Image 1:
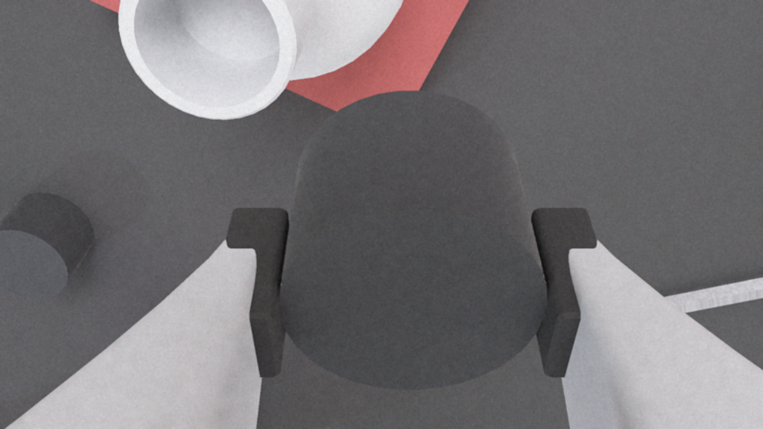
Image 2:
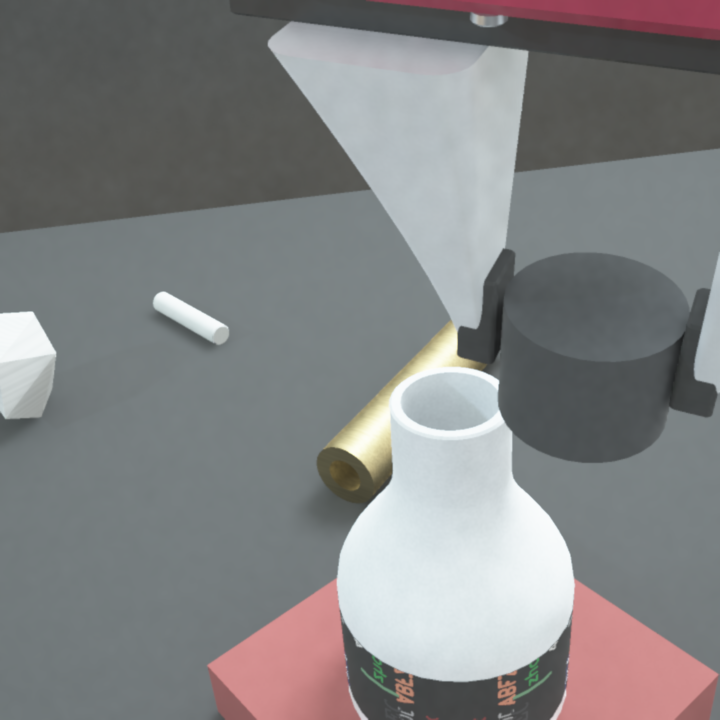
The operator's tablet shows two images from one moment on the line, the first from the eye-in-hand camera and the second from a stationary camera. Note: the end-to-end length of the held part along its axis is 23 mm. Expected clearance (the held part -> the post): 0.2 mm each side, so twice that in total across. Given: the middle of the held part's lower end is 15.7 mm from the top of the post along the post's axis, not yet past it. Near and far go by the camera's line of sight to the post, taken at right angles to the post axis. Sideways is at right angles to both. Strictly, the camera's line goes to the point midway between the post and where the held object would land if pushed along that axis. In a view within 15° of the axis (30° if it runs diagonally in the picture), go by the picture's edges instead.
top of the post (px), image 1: (206, 40)
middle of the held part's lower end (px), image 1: (407, 184)
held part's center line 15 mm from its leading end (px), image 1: (410, 260)
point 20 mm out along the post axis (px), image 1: (163, 100)
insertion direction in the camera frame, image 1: [0.07, -0.57, 0.82]
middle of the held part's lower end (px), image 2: (581, 403)
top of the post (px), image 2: (450, 400)
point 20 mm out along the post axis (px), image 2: (448, 320)
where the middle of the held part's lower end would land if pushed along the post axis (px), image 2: (576, 469)
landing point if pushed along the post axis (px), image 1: (411, 130)
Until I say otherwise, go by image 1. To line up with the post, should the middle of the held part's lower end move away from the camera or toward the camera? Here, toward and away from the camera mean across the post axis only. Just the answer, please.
toward
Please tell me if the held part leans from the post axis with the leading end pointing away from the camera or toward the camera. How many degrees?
4.2 degrees toward
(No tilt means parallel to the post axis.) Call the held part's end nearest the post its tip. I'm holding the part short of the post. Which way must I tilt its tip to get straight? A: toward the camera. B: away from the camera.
B
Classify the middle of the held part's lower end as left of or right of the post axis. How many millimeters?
33.6 mm right
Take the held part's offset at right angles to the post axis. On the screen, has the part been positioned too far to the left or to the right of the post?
It has been positioned too far to the right.
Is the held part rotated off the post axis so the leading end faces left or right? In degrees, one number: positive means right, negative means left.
-6.0
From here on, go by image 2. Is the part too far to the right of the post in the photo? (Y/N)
Y
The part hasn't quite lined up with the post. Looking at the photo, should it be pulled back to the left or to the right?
It should be pulled back to the left.
